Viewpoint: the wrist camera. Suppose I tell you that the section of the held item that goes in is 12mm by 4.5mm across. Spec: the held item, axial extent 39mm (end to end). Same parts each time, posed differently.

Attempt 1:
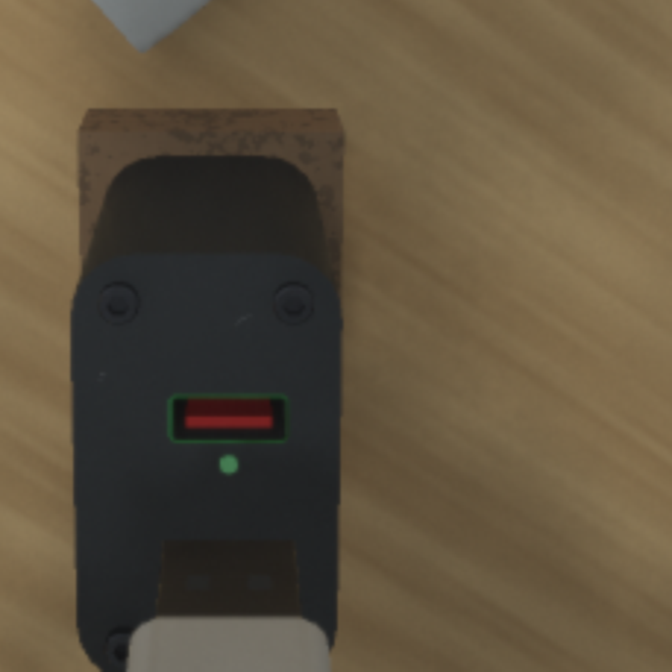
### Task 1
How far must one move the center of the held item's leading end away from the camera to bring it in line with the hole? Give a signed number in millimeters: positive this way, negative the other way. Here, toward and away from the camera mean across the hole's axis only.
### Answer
0.0
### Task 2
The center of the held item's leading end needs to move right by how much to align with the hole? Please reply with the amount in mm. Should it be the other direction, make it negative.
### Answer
0.0
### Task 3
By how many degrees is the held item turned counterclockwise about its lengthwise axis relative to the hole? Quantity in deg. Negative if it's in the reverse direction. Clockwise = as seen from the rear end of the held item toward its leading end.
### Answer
0
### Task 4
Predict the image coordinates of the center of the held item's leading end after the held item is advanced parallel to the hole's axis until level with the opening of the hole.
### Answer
(228, 418)

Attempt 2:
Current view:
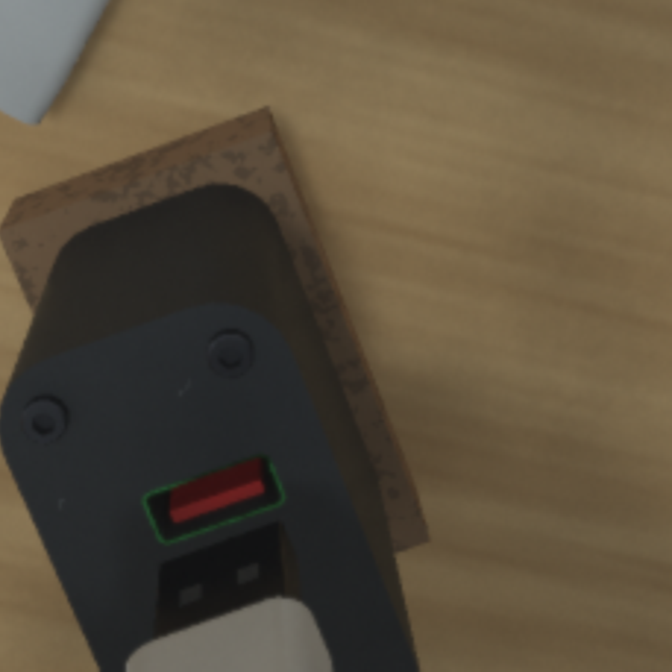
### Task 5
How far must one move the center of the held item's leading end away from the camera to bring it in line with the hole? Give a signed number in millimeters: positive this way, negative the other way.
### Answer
-0.6
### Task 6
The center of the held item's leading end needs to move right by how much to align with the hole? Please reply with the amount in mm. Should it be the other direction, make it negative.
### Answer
-1.5
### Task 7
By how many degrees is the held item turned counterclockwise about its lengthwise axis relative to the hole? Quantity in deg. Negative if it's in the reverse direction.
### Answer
1
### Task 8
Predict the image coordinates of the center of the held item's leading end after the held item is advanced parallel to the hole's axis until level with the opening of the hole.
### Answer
(228, 504)

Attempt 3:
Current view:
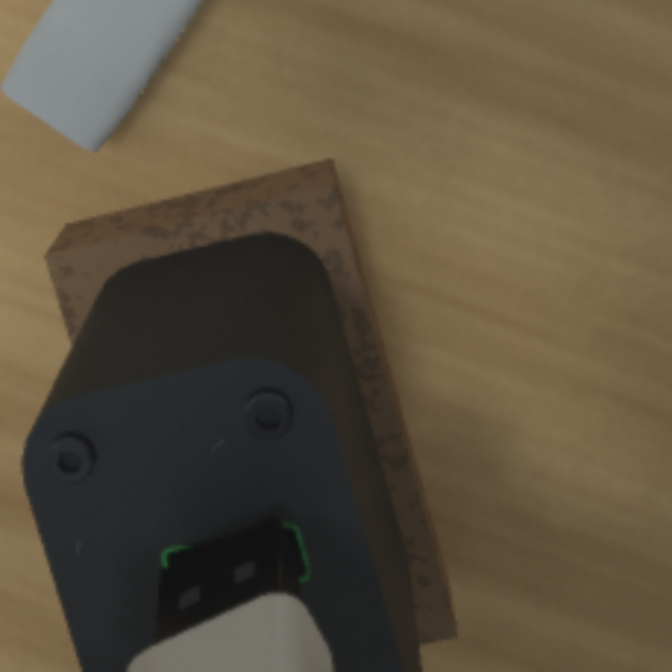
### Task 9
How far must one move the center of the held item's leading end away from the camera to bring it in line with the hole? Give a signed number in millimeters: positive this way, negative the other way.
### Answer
2.3
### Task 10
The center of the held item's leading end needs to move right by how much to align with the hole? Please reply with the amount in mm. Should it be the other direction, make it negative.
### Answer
0.7
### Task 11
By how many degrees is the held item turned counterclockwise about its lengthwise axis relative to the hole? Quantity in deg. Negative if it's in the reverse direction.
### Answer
11
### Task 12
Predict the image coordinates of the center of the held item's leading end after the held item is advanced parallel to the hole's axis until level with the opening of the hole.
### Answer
(231, 540)

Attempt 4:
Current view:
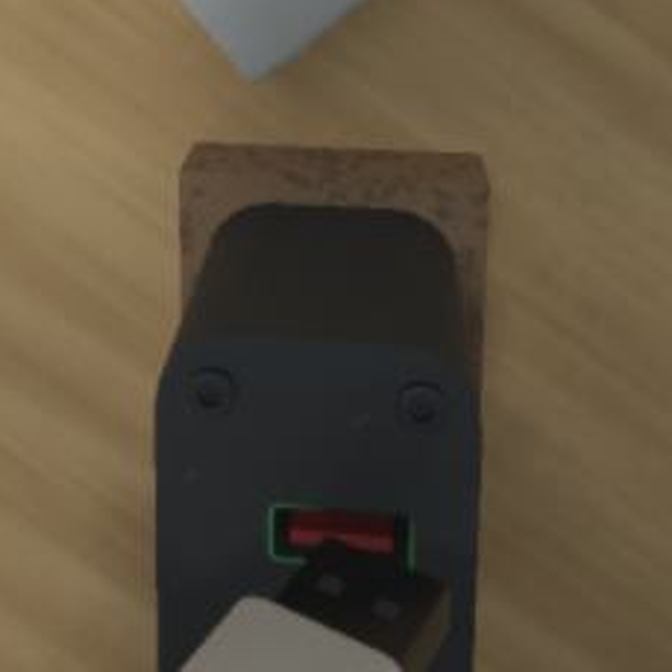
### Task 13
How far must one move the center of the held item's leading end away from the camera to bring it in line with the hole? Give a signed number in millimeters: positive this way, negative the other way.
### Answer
-0.2
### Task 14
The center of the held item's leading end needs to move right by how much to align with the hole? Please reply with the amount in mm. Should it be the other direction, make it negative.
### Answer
-4.2
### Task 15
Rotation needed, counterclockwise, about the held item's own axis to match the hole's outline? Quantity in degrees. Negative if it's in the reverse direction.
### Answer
0
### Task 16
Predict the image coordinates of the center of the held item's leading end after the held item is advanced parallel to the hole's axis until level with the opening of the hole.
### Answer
(386, 542)

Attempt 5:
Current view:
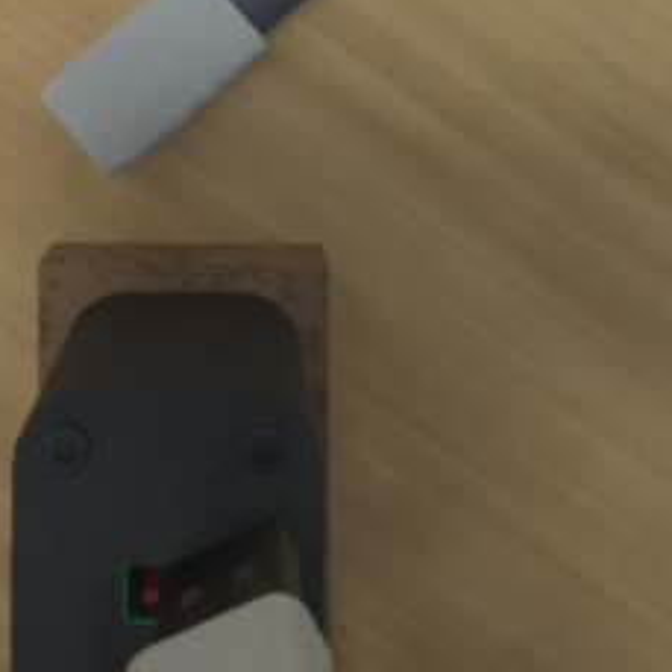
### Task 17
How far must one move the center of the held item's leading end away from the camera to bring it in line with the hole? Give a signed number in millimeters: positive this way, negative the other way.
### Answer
6.4
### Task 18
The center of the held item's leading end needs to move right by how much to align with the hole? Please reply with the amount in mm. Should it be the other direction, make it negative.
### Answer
-3.3
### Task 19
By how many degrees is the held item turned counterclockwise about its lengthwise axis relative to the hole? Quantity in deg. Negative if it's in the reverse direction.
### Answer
26
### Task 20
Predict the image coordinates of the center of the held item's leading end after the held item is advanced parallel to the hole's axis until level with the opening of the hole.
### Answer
(229, 527)

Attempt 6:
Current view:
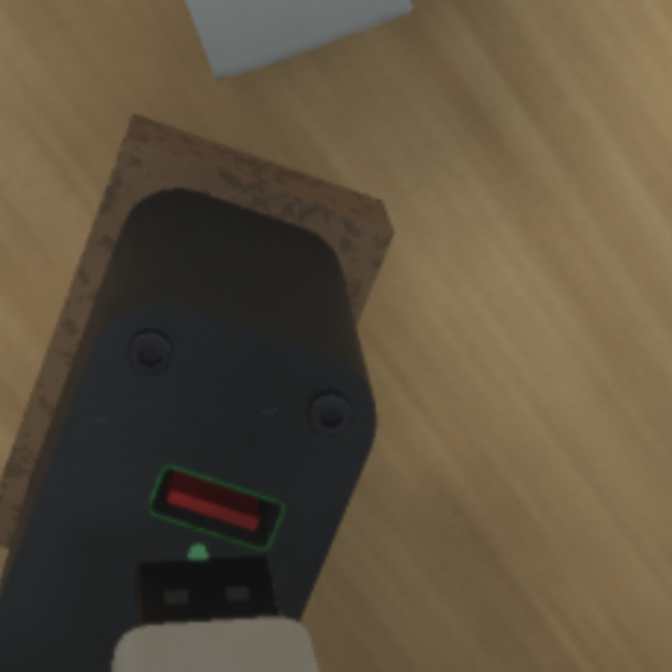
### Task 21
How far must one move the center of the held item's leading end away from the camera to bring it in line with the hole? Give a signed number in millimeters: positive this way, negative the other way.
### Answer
1.0
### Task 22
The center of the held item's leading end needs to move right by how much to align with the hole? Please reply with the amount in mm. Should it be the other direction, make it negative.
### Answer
1.1
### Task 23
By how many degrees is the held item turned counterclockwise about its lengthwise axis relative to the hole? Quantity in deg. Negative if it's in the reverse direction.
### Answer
20
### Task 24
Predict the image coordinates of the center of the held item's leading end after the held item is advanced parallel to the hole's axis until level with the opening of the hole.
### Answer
(205, 498)
